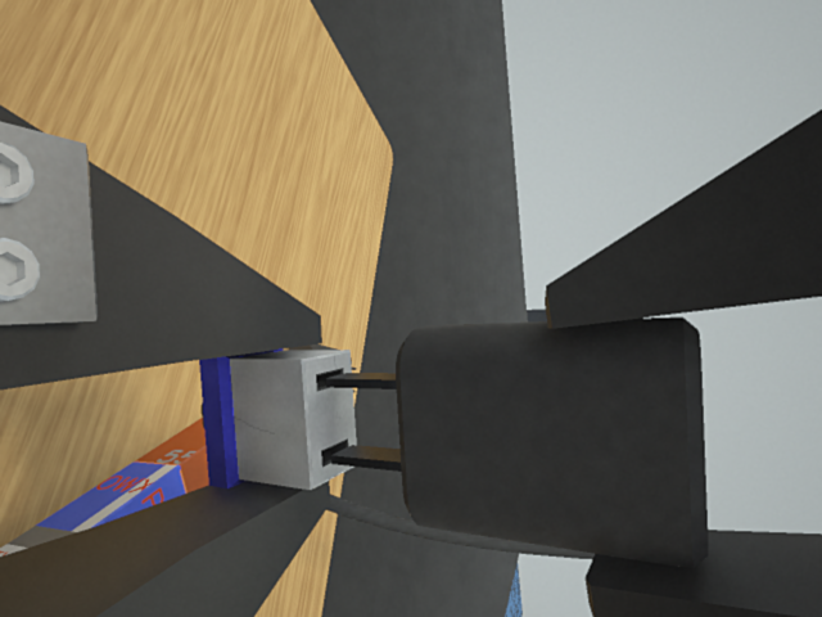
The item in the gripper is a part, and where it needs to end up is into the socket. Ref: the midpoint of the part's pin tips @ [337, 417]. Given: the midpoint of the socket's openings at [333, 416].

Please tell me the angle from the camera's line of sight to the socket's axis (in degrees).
53

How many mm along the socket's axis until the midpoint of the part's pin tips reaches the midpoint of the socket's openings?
2 mm

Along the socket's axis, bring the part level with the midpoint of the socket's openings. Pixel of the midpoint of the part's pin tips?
[330, 416]

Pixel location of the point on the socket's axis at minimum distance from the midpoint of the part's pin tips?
[340, 416]

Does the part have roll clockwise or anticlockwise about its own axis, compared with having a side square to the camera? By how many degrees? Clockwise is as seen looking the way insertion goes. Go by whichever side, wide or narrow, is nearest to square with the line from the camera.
15° anticlockwise

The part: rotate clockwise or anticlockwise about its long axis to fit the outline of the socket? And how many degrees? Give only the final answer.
0°

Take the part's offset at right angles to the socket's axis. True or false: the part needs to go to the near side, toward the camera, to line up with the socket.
False

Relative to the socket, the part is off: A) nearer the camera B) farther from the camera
A

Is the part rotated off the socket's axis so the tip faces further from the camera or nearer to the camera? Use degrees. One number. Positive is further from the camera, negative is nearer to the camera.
-2

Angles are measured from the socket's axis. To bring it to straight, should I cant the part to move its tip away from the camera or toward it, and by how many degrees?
Tip away from the camera, 2°

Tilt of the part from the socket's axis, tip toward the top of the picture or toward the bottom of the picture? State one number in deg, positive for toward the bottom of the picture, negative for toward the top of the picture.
1
